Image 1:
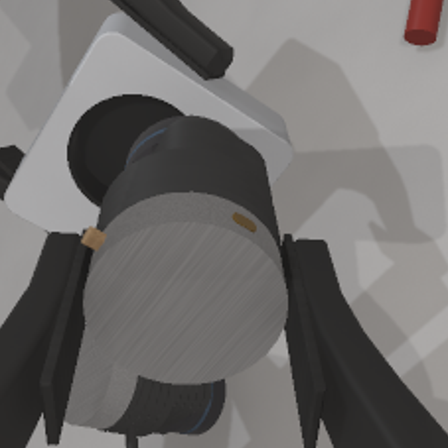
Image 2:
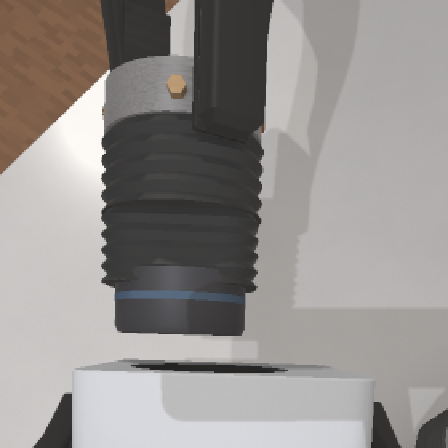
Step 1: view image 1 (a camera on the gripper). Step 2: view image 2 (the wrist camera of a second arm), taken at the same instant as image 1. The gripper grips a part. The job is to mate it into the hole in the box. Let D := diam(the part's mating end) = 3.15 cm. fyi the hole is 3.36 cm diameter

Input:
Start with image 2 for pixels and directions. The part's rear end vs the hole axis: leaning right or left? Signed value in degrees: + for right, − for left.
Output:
0
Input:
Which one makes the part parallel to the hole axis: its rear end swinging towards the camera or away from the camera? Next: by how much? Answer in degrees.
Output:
0°
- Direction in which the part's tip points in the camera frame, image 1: [-0.01, -0.53, 0.85]
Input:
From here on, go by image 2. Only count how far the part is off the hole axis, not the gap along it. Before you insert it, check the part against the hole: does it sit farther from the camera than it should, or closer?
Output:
Farther
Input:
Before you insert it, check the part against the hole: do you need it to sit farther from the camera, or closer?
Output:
Closer
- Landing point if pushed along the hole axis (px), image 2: (179, 364)
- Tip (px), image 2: (180, 334)
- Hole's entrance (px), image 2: (209, 367)
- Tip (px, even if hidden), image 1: (189, 172)
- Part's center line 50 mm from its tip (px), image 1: (186, 291)
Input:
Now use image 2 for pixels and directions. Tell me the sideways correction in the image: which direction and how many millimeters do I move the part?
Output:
Right, 7.1 mm
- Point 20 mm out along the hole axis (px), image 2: (212, 278)
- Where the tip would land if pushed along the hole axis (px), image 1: (189, 159)
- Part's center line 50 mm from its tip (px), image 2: (184, 120)
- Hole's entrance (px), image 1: (136, 160)
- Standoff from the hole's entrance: 7.4 mm
